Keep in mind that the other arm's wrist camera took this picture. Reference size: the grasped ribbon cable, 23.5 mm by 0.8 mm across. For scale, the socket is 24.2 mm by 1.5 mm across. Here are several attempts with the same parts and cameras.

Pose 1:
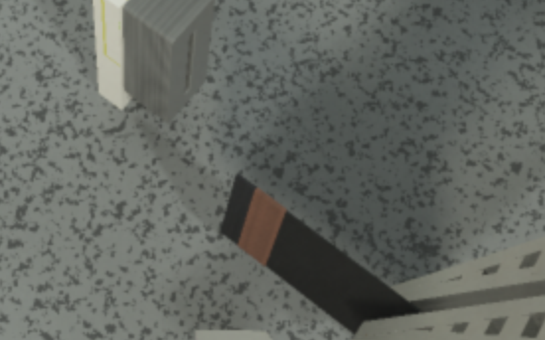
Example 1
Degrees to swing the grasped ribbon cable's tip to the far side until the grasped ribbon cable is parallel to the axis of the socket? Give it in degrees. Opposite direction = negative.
-1
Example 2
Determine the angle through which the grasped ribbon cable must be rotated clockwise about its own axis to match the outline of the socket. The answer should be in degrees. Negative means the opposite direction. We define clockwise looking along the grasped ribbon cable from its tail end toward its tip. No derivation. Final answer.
-5
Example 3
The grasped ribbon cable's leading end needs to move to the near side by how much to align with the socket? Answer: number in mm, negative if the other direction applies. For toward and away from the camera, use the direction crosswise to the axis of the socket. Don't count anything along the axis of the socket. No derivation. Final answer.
-4.8
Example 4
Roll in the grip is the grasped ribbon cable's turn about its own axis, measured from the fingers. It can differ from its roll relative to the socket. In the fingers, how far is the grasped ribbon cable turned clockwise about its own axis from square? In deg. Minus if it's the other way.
-12
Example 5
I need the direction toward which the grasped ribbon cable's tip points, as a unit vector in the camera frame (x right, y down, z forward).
[-0.77, -0.54, 0.35]

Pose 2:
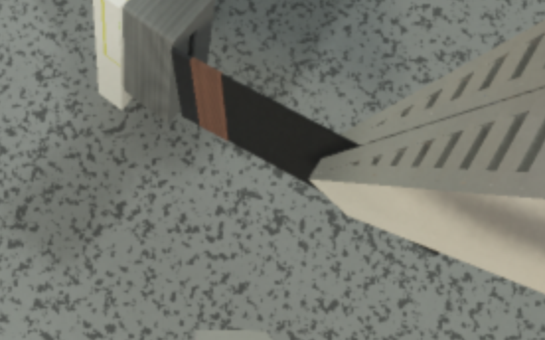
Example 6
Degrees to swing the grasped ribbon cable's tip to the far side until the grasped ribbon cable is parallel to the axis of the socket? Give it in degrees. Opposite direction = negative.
-6
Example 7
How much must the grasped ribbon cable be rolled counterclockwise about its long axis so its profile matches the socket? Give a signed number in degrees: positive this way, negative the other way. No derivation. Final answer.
0
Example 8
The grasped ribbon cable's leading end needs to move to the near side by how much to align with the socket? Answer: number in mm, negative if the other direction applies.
-6.7
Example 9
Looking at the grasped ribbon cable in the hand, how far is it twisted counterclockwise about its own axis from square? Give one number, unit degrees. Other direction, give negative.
0
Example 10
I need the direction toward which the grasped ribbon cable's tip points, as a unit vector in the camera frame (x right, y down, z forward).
[-0.81, -0.40, 0.43]

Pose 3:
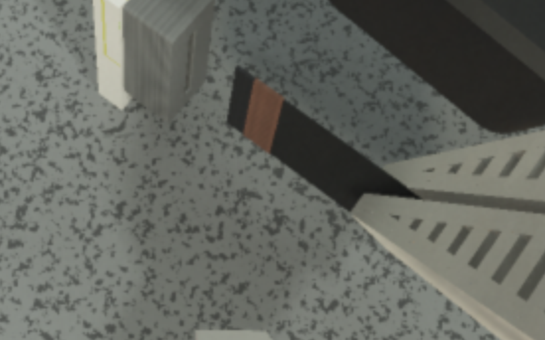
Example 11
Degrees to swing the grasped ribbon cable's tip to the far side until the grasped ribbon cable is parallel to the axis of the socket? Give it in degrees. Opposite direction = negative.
0
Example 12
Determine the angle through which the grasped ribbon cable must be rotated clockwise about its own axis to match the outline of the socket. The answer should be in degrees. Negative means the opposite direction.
0
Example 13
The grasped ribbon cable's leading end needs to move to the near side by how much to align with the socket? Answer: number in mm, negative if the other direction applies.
0.0
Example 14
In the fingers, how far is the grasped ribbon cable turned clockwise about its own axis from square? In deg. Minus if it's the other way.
+8
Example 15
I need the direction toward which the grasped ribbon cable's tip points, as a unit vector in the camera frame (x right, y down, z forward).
[-0.77, -0.54, 0.34]

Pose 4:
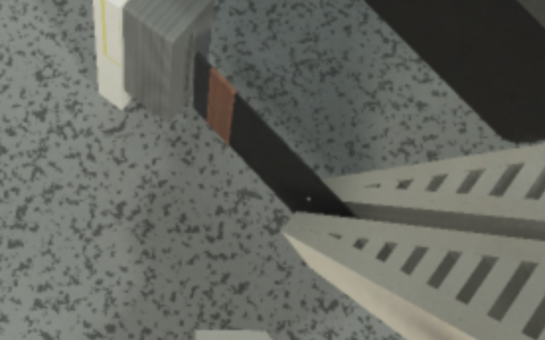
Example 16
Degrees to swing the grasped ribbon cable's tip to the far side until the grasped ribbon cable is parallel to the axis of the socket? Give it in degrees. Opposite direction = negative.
-4
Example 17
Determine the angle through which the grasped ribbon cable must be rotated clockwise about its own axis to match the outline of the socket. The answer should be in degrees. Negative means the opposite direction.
+2
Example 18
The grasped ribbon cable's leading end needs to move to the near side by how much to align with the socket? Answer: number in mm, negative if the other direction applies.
-0.9
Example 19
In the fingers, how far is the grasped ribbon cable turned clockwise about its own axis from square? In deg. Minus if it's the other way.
-2
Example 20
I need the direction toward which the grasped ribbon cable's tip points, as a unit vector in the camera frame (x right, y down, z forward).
[-0.63, -0.65, 0.41]

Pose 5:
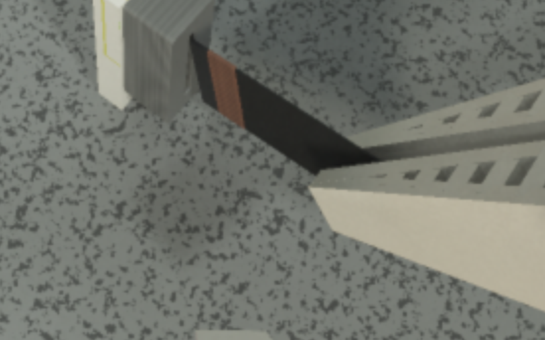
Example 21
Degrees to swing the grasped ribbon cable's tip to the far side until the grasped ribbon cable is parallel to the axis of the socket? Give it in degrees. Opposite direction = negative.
-8
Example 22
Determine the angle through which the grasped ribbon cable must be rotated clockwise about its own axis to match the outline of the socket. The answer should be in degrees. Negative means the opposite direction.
+3
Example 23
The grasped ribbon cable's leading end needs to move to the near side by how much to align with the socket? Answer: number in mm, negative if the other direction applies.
+0.1
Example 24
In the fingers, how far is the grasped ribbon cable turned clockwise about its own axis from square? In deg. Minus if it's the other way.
-17
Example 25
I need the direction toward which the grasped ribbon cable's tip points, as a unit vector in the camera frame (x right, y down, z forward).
[-0.75, -0.47, 0.47]

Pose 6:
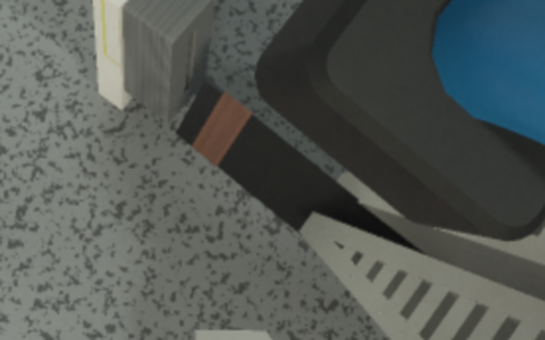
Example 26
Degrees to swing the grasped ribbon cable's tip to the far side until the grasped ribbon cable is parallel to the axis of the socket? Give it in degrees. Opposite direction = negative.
+8
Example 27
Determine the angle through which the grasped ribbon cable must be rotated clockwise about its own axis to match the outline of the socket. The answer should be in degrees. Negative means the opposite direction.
-8
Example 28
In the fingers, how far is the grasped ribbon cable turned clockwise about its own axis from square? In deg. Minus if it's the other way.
+19
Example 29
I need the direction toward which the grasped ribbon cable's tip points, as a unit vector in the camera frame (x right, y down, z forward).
[-0.77, -0.60, 0.22]

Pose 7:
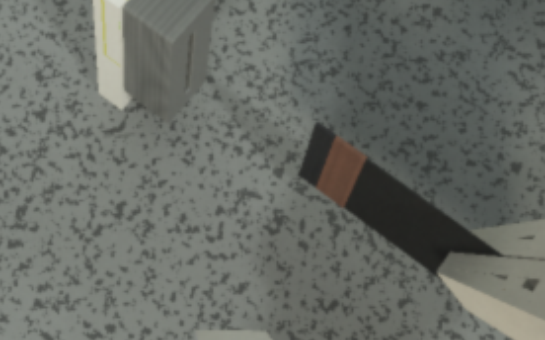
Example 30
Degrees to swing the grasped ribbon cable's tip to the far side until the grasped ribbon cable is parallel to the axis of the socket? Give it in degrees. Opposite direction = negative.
0
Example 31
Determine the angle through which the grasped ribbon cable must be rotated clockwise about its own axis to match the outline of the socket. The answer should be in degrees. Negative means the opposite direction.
0
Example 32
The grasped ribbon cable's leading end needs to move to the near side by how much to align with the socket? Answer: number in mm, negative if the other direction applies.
0.0
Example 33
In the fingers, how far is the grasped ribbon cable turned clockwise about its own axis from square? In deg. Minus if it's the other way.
0
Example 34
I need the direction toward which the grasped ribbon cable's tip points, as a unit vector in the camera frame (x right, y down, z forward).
[-0.77, -0.54, 0.34]

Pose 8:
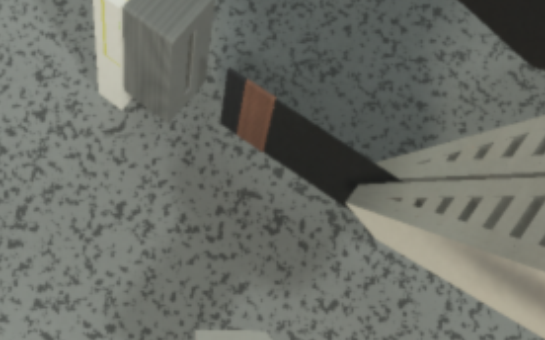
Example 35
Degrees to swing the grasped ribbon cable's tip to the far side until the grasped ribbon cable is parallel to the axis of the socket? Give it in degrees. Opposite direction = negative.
+1
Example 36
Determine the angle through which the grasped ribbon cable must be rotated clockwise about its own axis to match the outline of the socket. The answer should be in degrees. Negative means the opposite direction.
0
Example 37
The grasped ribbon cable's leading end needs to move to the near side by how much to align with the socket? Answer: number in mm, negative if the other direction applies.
+5.2
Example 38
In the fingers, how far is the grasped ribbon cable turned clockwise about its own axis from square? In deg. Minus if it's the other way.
0
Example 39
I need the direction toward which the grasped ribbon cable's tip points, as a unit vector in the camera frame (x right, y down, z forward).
[-0.79, -0.51, 0.33]
